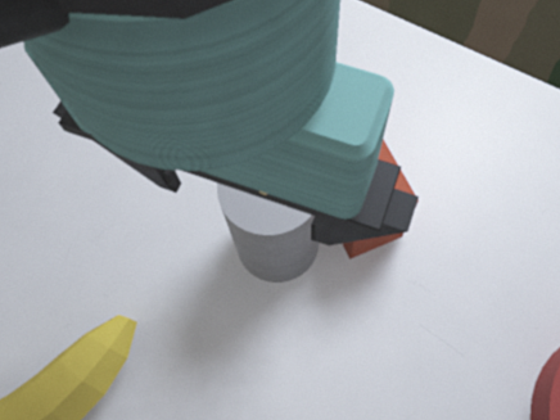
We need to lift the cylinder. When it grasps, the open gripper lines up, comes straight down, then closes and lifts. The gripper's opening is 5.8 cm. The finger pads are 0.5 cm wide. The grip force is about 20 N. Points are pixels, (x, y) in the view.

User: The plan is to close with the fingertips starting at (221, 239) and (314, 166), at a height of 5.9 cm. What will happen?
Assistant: It's held firmly, and lifts cleanly.
